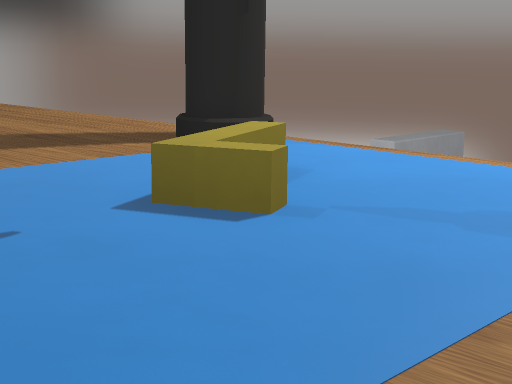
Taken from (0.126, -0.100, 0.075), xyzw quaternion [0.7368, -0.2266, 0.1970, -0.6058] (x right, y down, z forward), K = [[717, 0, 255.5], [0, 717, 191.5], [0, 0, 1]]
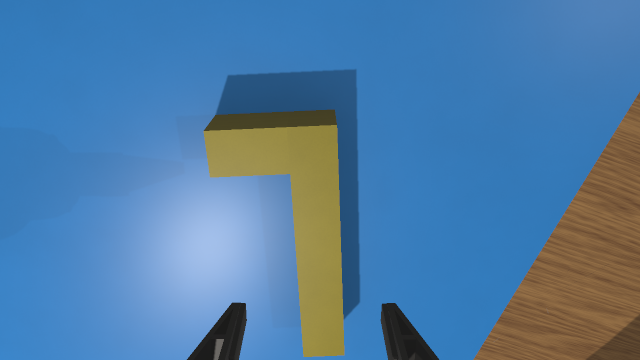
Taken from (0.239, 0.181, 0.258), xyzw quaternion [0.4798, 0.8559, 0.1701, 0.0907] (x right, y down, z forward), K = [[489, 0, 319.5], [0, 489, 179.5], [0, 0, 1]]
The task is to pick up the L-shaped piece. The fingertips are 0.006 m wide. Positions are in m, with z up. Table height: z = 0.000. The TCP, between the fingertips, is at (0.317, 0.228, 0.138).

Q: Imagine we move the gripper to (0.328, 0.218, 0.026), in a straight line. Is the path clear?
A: No.

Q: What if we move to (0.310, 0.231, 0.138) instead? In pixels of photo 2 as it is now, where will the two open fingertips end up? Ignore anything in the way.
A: (266, 299) and (402, 300)

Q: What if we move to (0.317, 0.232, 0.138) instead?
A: (259, 317) and (392, 317)

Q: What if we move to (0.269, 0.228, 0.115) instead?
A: (329, 156) and (458, 157)

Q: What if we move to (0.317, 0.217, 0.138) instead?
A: (216, 296) and (352, 296)

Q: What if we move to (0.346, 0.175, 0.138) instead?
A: (41, 304) and (178, 305)

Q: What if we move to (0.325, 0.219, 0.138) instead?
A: (208, 318) and (342, 319)
